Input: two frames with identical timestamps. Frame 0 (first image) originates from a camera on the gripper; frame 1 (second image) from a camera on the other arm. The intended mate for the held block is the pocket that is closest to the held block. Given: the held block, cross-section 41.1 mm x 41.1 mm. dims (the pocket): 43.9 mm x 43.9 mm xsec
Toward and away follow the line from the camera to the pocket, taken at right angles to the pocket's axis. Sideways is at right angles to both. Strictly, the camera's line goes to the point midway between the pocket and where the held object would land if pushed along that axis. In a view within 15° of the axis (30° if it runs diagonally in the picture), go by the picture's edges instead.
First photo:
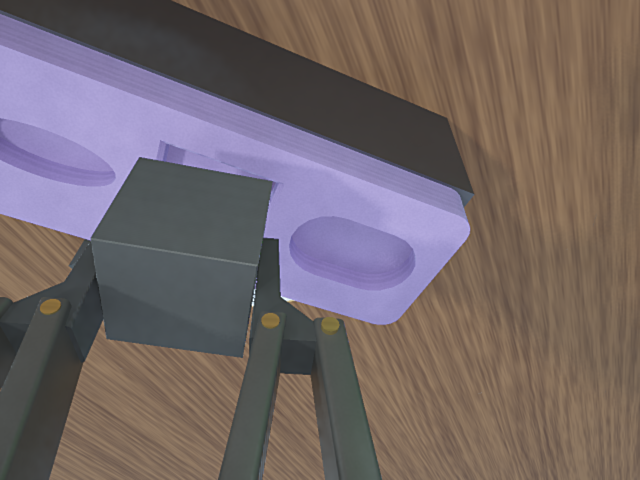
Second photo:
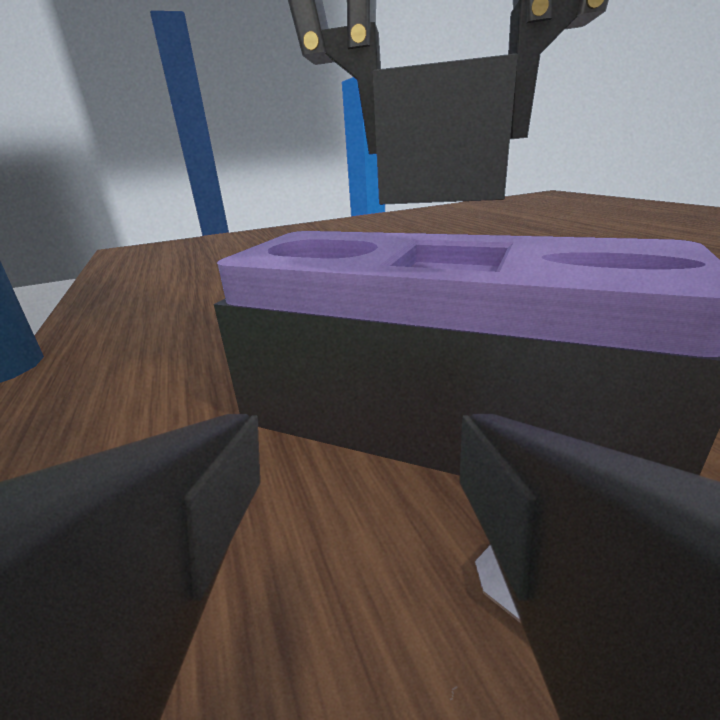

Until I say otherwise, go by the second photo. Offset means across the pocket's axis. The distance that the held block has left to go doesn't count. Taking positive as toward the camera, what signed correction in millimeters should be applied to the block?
-17.6 mm

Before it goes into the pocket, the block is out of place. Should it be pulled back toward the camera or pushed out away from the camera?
Pushed out

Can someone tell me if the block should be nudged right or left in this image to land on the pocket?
It should be nudged right.

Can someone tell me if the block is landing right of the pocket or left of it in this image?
It's landing left of it.

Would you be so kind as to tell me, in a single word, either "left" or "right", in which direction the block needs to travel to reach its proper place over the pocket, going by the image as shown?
right
